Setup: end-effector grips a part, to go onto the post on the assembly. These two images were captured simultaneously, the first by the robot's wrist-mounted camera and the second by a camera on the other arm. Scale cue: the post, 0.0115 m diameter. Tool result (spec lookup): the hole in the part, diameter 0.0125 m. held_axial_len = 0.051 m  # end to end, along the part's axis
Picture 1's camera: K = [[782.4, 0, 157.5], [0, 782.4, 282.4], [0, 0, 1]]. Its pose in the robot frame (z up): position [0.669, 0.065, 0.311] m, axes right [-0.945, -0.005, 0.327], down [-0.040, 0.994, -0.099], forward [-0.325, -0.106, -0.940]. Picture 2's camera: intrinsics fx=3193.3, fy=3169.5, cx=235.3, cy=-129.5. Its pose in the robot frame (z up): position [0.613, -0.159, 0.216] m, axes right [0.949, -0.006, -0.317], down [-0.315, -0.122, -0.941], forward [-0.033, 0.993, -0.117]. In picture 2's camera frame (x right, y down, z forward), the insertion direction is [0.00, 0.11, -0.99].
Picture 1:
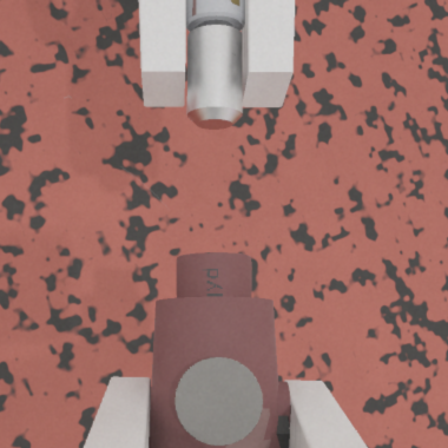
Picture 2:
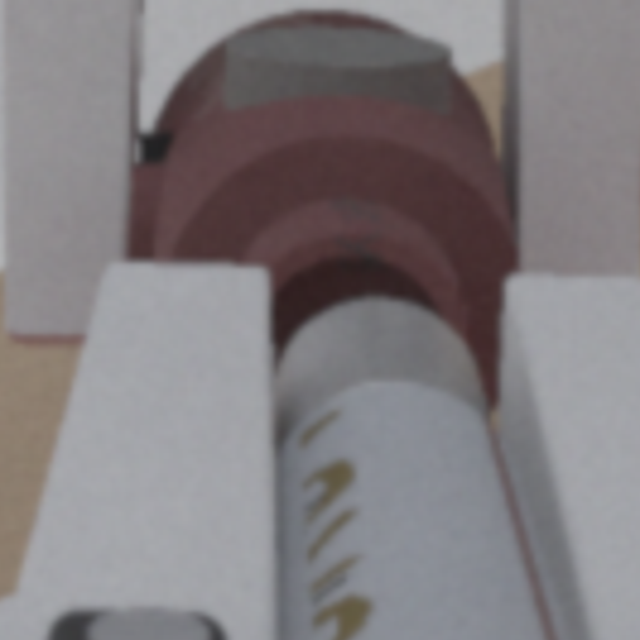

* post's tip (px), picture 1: [214, 124]
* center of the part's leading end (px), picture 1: [213, 257]
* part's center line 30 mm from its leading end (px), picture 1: [214, 400]
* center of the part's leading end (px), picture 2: [350, 349]
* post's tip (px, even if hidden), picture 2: [375, 390]
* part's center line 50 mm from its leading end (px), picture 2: [321, 186]
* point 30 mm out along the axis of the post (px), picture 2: [354, 267]
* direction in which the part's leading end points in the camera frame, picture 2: [0.01, 0.11, -0.99]
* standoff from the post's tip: 27.3 mm
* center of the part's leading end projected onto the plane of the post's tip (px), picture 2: [368, 473]
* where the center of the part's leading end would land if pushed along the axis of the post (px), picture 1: [214, 131]

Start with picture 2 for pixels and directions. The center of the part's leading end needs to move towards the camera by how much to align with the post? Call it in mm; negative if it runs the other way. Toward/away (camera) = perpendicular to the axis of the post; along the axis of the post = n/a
4.7

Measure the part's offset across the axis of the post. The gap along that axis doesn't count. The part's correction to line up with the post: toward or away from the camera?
Toward

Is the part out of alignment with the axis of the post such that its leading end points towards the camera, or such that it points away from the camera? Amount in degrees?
0°
